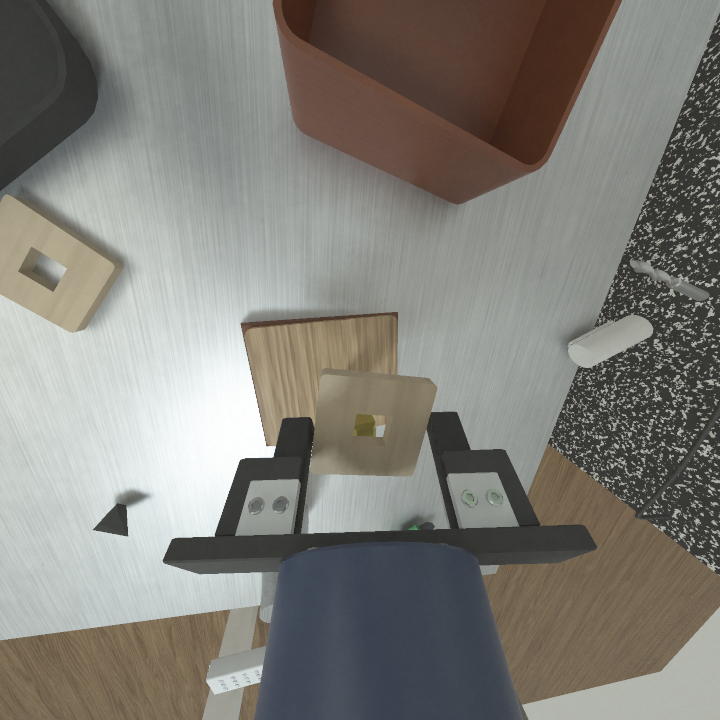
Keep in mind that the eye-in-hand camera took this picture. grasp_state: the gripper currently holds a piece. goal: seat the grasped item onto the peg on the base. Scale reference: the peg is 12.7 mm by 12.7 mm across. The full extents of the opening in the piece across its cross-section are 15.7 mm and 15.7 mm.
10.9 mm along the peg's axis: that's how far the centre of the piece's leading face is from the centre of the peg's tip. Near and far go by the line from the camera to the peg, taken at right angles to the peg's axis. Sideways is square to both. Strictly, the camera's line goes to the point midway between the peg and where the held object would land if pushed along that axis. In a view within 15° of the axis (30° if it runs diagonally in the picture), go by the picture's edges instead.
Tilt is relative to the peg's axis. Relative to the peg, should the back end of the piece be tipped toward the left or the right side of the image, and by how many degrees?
Toward the right side, 8 degrees
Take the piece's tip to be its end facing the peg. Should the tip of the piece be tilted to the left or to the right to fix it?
The tip should be tilted to the left.
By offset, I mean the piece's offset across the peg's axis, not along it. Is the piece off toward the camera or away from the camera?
toward the camera
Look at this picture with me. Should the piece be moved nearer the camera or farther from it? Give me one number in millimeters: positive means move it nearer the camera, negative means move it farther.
-15.3 mm
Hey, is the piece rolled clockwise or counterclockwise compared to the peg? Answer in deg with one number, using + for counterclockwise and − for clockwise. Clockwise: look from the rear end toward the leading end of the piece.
-11
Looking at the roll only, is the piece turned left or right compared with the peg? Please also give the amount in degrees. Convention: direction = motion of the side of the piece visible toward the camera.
right, 11°
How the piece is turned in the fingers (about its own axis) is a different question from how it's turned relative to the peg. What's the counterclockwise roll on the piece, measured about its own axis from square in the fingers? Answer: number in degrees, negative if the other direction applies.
-11
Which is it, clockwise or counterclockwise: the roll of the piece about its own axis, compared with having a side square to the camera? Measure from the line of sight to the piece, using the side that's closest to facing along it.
clockwise
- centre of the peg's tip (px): (365, 436)
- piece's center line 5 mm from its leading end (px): (371, 428)
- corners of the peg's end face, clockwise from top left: (356, 430), (373, 427), (373, 441), (357, 444)
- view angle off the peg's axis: 40°
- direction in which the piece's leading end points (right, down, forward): [-0.12, -0.34, 0.93]
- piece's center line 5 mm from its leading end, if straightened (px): (372, 428)
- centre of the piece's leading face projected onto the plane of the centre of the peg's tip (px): (362, 409)
